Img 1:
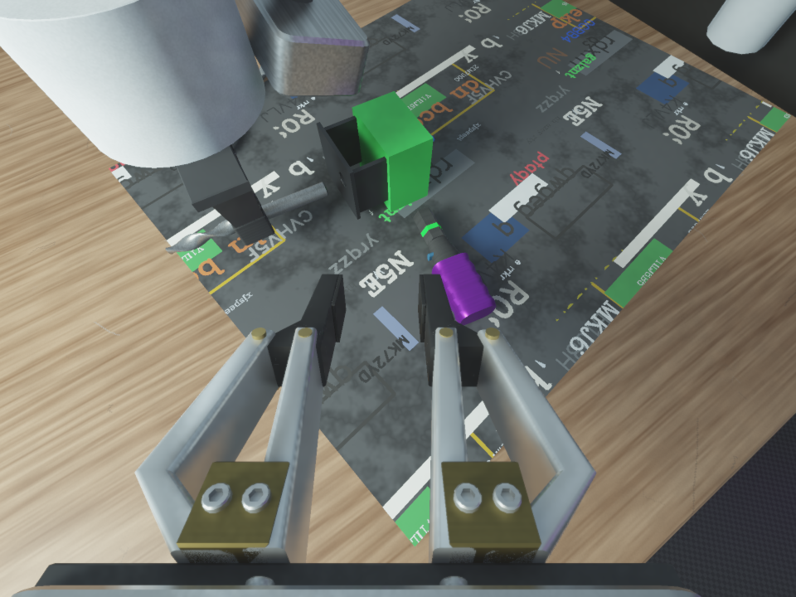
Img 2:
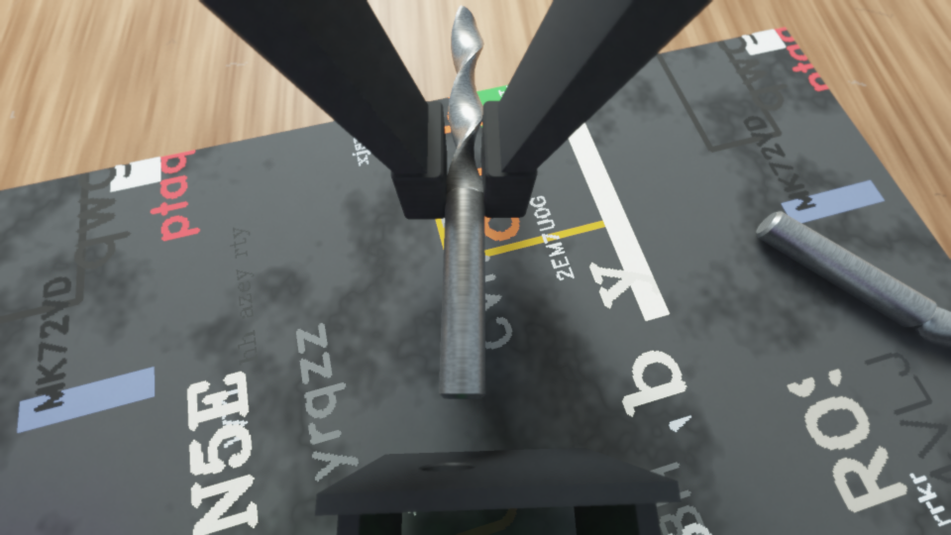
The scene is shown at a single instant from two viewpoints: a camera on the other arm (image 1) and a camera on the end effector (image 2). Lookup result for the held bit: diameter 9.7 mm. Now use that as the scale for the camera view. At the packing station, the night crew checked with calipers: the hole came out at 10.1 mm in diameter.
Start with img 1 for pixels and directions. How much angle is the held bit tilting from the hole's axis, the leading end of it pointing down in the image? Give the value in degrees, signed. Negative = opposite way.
1
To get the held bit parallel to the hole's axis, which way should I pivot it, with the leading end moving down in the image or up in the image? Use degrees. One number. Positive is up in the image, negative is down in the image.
1
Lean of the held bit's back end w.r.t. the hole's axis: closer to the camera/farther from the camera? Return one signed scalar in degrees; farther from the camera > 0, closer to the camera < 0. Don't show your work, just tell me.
1
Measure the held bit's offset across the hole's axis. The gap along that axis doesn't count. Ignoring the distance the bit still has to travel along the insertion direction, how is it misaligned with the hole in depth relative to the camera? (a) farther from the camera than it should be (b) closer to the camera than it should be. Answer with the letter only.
a
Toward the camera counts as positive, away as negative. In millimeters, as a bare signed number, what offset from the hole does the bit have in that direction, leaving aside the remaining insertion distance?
-5.2
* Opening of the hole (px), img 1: (342, 179)
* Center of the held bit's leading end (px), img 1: (325, 188)
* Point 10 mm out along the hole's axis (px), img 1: (329, 185)
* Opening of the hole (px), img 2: (448, 466)
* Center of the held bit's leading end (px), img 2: (462, 398)
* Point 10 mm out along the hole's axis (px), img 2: (447, 409)
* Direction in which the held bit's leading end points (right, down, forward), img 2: [0.00, 0.95, -0.33]
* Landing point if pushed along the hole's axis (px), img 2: (463, 462)
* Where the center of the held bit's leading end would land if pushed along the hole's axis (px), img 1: (341, 181)
